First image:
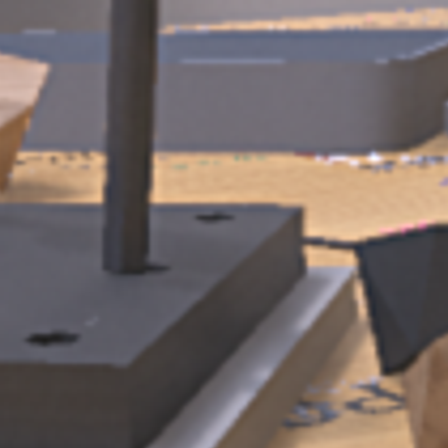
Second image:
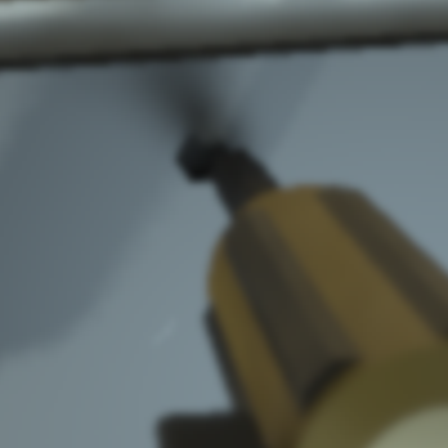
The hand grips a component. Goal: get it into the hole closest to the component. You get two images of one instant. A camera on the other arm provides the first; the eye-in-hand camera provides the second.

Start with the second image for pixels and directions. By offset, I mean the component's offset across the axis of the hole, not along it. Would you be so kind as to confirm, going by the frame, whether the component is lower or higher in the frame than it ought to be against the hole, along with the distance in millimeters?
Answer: Lower, 1.8 mm
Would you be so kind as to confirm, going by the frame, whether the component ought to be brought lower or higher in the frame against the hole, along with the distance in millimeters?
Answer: Higher, 1.8 mm
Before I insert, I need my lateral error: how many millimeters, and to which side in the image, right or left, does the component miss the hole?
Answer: 4.3 mm, right
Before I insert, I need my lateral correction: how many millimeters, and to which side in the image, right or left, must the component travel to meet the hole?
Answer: 4.3 mm, left
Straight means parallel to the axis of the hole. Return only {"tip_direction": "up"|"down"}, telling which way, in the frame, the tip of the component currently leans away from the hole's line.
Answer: {"tip_direction": "down"}
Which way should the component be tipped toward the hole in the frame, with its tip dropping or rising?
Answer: rising
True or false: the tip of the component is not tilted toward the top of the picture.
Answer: True
